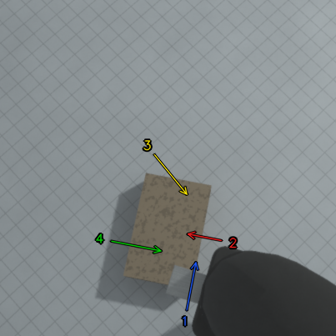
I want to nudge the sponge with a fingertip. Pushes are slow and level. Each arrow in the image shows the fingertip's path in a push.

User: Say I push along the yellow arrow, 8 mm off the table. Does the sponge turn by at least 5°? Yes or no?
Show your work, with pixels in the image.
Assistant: The push goes from [154, 154] to [186, 194].
In the image, it goes mostly down.
The center of mass is at [168, 231].
The push's line passes right of the center of mass.
Pushing down, right of the center of mass, turns it clockwise.
Answer: Yes
